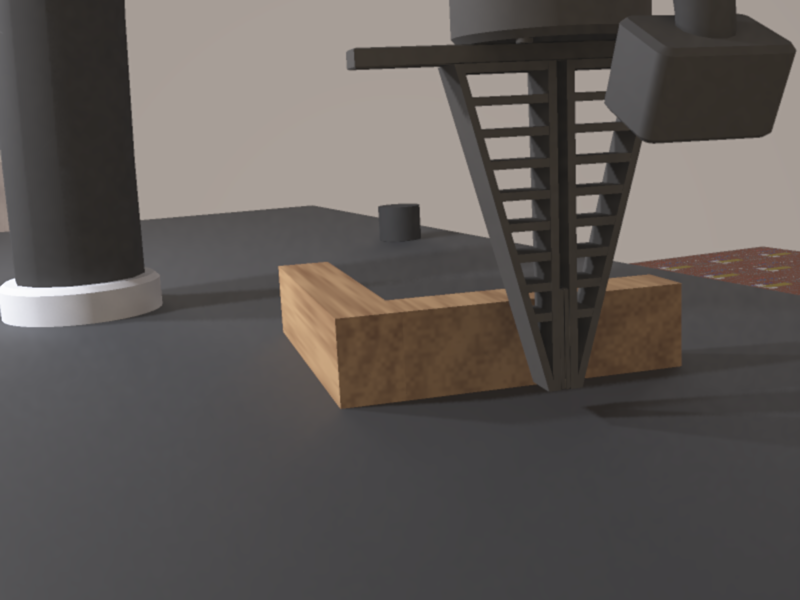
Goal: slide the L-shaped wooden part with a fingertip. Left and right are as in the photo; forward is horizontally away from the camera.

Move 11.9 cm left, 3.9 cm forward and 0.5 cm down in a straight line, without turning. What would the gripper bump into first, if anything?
The L-shaped wooden part
